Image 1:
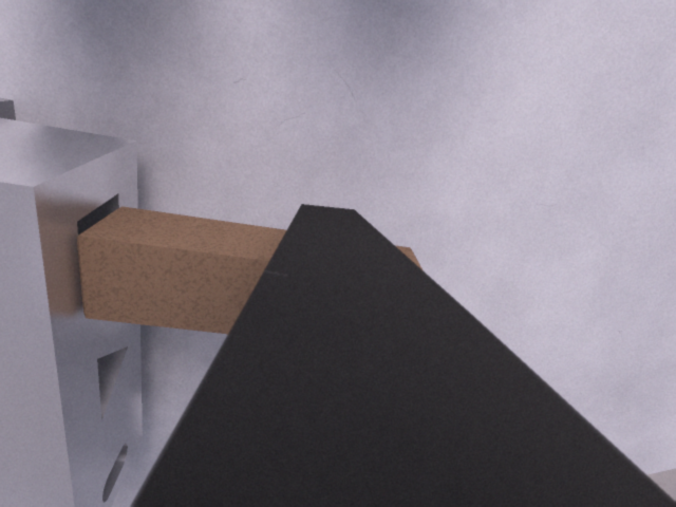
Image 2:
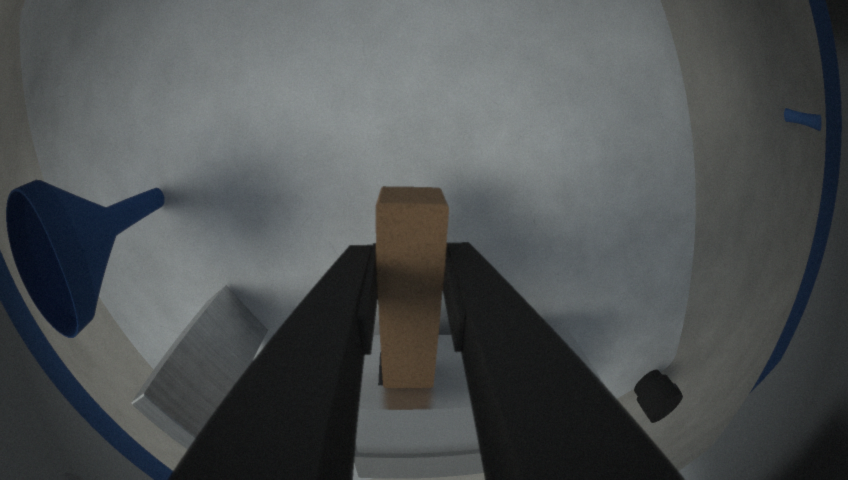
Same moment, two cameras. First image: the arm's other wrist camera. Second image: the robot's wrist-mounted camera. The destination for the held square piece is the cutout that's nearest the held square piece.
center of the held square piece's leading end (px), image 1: (101, 258)
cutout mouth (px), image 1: (102, 246)
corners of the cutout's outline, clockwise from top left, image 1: (76, 221), (118, 193), (121, 264), (84, 304)
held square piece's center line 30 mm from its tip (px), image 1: (238, 276)
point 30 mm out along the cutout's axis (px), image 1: (238, 263)
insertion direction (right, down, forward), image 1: [-0.98, -0.14, -0.14]
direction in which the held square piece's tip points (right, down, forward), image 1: [-0.98, -0.14, -0.11]
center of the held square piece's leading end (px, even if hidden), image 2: (407, 371)
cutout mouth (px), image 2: (402, 368)
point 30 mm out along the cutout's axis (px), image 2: (403, 309)
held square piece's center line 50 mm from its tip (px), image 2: (409, 261)
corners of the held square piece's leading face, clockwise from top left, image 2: (387, 355), (428, 355), (431, 387), (385, 387)
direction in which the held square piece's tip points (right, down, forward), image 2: [-0.04, 0.91, 0.41]
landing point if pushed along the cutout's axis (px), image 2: (407, 372)
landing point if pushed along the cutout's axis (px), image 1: (98, 258)

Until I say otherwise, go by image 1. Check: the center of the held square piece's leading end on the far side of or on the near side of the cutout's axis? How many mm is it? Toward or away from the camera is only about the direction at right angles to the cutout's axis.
near side, 0.8 mm

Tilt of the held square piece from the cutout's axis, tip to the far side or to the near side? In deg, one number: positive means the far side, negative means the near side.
+1

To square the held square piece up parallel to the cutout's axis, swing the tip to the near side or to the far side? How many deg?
near side, 1°
